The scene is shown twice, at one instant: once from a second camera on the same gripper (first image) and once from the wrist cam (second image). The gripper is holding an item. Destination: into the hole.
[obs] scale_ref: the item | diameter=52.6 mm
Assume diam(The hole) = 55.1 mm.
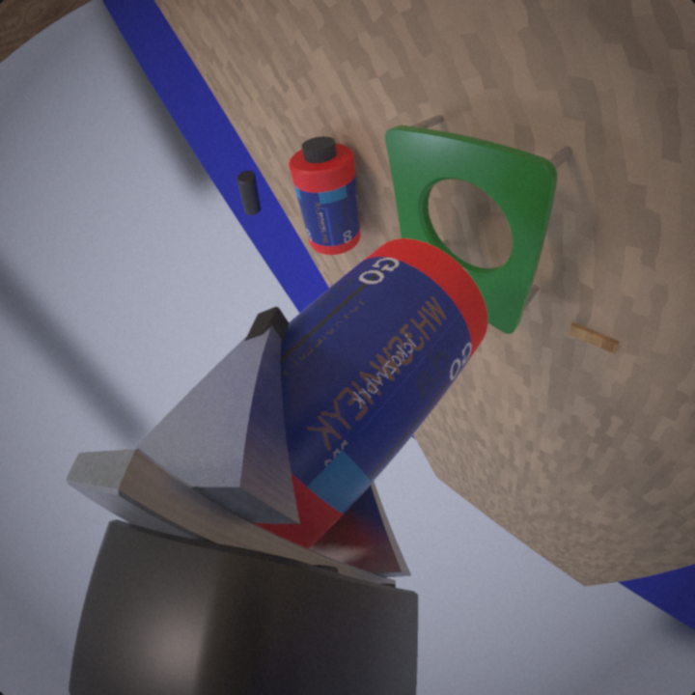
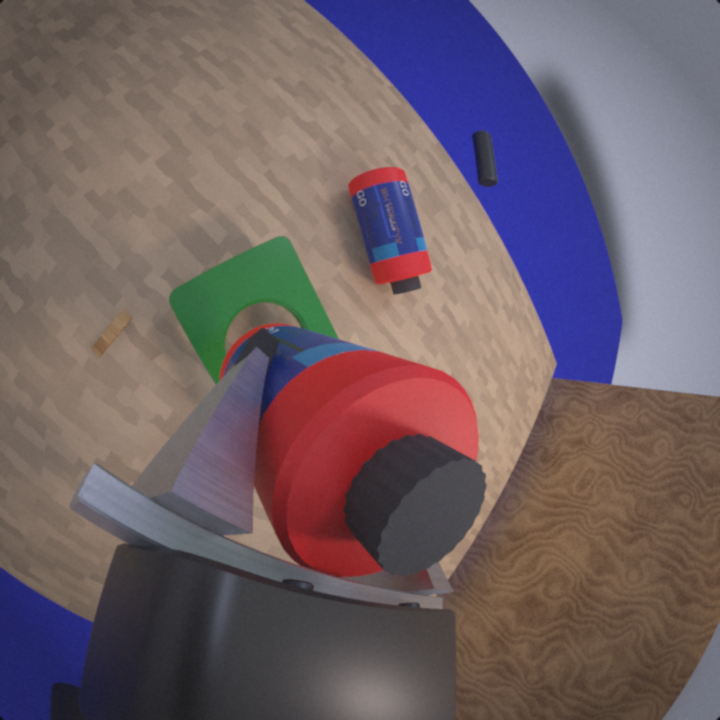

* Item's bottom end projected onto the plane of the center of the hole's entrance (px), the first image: (494, 233)
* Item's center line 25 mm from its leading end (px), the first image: (388, 339)
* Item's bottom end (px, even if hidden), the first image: (428, 297)
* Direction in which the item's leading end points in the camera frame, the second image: [-0.50, -0.19, 0.85]
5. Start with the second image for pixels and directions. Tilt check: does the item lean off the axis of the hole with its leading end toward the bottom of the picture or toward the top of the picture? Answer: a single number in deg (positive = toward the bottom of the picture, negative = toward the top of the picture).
-7
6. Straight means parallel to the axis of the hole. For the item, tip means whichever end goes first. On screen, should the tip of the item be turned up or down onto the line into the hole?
down
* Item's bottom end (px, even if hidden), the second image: (275, 379)
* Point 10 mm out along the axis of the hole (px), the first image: (451, 239)
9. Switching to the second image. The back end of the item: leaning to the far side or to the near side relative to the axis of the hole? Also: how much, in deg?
1 degree to the near side
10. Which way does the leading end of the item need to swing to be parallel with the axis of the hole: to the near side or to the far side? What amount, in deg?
1 degree to the near side
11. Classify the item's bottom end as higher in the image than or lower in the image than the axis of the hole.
Lower
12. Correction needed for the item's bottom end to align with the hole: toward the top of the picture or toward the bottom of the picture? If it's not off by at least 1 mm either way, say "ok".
Up
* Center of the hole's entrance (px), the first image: (462, 230)
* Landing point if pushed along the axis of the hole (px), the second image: (249, 369)
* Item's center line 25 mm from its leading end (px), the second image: (291, 395)
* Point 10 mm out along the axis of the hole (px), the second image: (273, 345)
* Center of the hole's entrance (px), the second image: (268, 345)
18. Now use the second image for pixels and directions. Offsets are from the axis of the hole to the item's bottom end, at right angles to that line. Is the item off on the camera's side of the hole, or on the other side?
the camera's side
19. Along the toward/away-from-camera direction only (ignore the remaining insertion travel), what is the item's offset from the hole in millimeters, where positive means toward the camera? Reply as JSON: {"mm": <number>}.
{"mm": 8.5}
